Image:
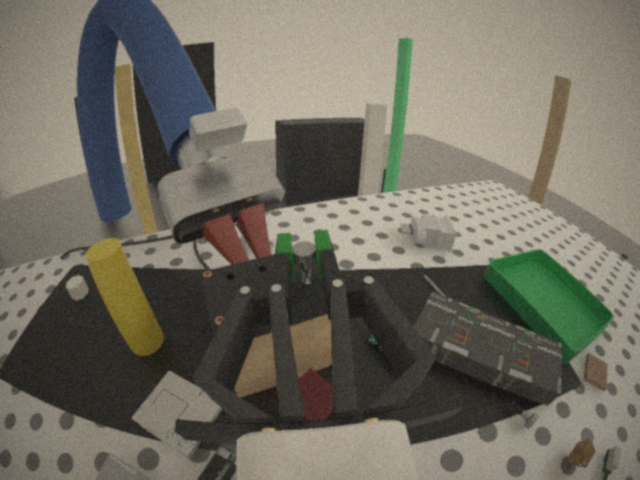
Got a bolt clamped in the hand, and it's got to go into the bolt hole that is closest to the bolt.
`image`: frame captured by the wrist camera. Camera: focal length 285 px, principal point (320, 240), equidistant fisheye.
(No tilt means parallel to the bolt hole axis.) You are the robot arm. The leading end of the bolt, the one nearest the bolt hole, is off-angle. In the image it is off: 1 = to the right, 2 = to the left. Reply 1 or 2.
1

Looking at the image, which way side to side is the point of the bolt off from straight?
Right

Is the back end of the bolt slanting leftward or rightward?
It slants leftward.

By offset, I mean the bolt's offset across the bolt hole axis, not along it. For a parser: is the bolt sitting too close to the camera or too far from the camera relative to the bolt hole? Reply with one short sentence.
It is too close to the camera.
